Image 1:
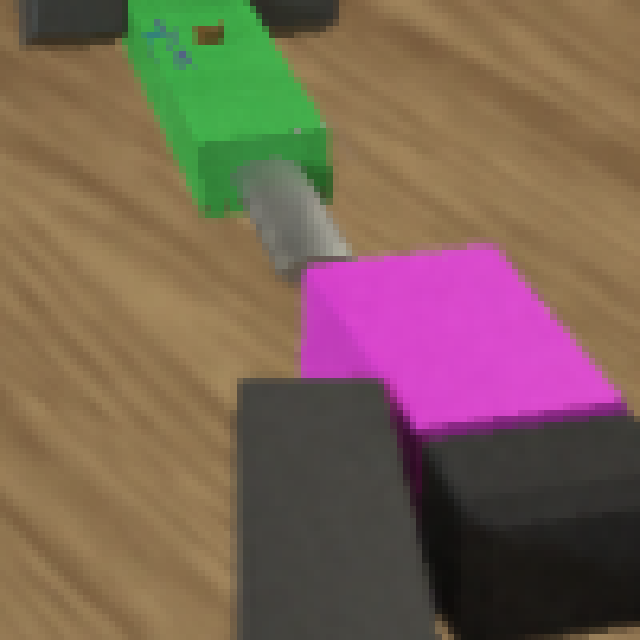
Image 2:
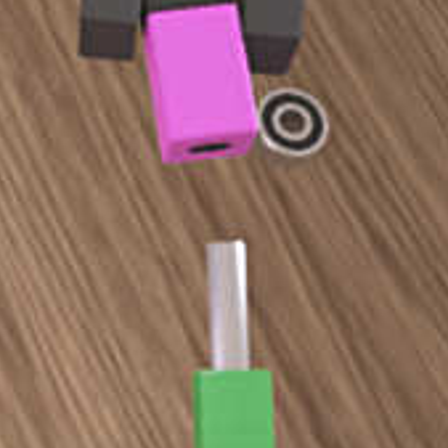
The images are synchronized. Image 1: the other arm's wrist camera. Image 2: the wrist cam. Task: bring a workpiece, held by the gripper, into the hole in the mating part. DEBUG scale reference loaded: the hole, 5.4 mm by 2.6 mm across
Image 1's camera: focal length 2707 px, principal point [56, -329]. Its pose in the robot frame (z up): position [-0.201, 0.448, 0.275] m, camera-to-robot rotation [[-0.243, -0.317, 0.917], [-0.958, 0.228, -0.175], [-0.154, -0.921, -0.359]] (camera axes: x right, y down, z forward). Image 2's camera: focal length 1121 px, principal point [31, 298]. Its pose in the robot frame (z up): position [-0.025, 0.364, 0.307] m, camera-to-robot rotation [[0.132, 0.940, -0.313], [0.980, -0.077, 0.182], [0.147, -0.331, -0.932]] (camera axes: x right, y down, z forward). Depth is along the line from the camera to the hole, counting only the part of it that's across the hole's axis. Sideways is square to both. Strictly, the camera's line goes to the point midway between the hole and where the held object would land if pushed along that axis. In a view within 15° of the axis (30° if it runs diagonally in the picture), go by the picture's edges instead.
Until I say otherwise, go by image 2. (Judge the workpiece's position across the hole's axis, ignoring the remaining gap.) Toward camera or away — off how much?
3.0 mm away from the camera.
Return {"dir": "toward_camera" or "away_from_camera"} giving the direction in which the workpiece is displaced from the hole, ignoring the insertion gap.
{"dir": "away_from_camera"}
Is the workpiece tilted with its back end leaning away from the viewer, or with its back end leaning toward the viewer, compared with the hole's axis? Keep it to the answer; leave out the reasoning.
Away
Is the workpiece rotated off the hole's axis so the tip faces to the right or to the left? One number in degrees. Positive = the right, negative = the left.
7
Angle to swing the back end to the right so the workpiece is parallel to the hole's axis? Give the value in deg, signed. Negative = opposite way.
7
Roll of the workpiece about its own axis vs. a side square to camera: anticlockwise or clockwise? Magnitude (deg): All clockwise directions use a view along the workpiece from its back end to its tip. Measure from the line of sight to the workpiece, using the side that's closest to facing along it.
Can't tell exactly from this view: somewhere between 36 degrees clockwise and 4 degrees clockwise. A closer look or another angle would help.
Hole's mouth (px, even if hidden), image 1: [397, 320]
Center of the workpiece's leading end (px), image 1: [319, 270]
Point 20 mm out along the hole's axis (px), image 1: [281, 162]
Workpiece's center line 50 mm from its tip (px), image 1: [177, 12]
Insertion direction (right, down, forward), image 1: [0.23, 0.26, -0.94]
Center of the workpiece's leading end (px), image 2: [225, 244]
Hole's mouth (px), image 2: [210, 147]
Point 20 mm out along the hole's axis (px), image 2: [237, 303]
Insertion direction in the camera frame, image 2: [-0.12, -0.96, 0.25]
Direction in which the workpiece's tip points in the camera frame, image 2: [-0.01, -0.99, 0.17]
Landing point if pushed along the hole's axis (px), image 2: [209, 156]
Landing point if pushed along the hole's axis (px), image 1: [388, 370]
